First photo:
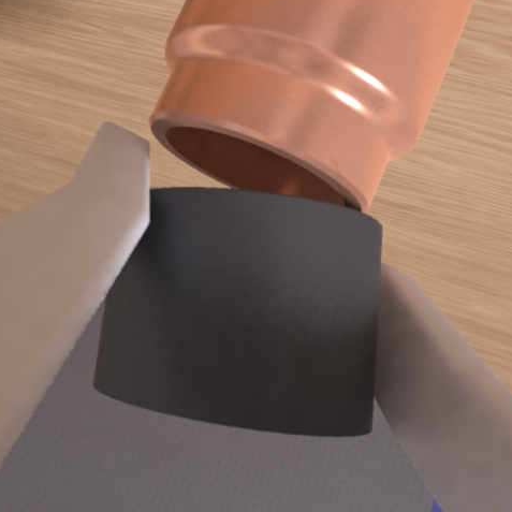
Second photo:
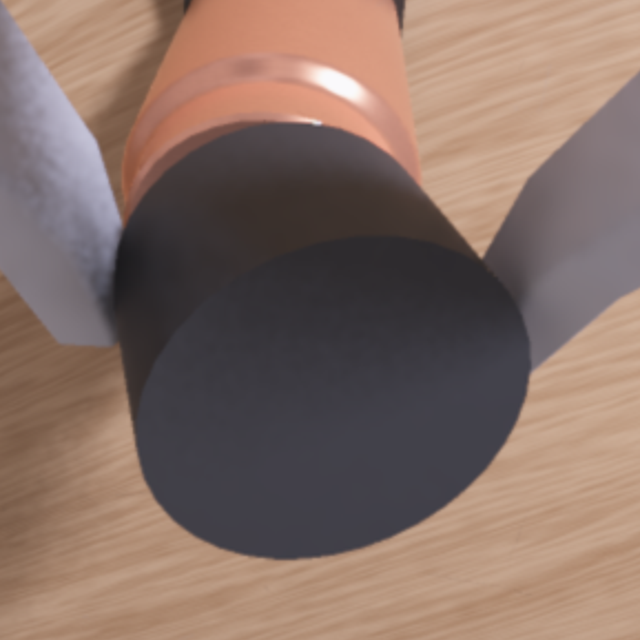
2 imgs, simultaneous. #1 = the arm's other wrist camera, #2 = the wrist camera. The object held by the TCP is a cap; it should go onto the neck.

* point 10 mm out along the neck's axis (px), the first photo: (228, 223)
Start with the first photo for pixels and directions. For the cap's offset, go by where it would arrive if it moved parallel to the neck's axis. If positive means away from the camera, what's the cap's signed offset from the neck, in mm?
+1 mm
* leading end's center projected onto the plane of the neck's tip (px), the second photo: (280, 243)
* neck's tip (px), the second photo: (263, 242)
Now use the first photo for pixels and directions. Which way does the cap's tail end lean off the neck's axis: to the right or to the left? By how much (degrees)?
17° right
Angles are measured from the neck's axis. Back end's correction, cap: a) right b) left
b
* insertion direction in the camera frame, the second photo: [-0.01, -0.75, 0.66]
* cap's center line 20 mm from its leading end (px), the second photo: (316, 360)
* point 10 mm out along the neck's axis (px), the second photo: (258, 284)
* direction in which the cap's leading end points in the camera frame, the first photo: [0.13, -0.97, 0.20]
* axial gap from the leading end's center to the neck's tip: 8 mm
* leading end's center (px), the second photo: (277, 275)
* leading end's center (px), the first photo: (246, 217)
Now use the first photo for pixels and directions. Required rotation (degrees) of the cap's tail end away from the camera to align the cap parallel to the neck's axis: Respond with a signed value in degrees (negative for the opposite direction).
1
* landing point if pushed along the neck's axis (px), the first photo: (263, 178)
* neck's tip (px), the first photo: (251, 172)
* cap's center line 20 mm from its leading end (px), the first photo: (234, 333)
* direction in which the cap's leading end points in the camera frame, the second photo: [-0.29, -0.66, 0.69]
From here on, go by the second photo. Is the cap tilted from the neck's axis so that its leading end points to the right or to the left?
left
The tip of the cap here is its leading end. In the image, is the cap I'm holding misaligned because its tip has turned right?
No
